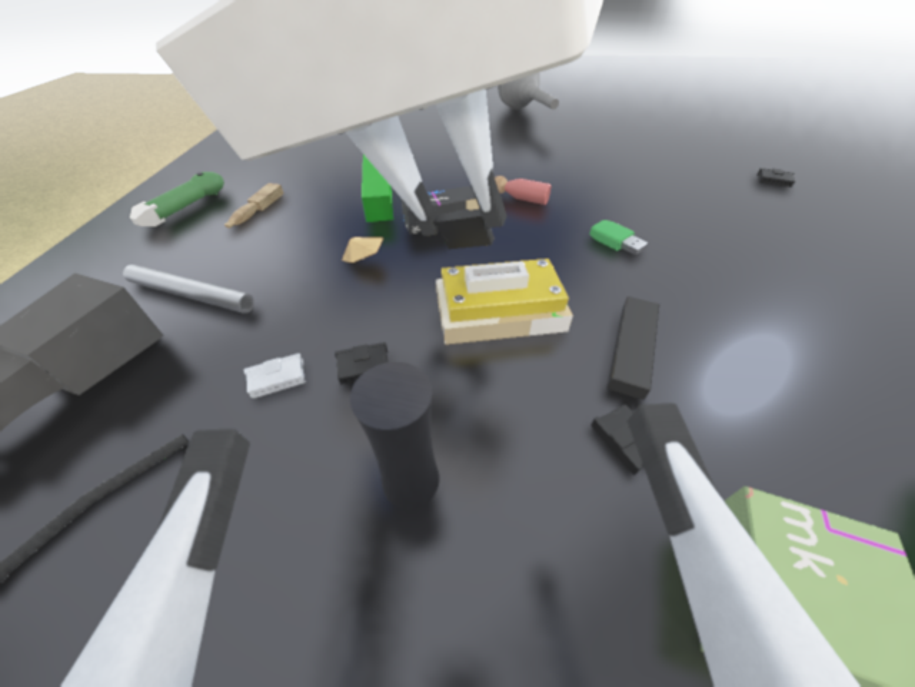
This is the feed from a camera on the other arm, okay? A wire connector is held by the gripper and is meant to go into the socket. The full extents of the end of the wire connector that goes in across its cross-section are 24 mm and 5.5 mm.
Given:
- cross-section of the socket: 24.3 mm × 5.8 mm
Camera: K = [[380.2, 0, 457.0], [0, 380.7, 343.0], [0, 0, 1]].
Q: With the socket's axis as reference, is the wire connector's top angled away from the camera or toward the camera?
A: toward
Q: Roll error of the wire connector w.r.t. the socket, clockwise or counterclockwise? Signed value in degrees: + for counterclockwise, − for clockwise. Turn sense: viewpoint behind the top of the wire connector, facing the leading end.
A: -27.0
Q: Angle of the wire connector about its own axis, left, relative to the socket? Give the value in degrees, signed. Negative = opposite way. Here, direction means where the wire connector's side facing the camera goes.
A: 27.0
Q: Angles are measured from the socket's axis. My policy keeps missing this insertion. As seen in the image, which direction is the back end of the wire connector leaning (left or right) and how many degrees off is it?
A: Left, 20.2 degrees
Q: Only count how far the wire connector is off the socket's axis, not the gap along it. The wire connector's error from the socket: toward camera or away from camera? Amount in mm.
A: Away from camera, 6 mm.
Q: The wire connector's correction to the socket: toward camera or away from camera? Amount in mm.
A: Toward camera, 6 mm.
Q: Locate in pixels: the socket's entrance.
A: (496, 270)
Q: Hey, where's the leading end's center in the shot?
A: (471, 244)
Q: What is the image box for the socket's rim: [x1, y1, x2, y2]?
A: [472, 265, 521, 276]
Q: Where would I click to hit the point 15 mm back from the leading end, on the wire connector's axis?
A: (460, 219)
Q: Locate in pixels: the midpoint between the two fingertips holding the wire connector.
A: (463, 226)
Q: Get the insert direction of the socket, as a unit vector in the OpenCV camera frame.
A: [0.00, 0.68, 0.74]
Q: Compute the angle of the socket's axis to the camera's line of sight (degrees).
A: 53.6°
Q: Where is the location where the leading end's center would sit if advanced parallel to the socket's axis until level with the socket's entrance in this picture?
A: (470, 262)
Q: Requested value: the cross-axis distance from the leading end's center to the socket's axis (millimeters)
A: 15 mm
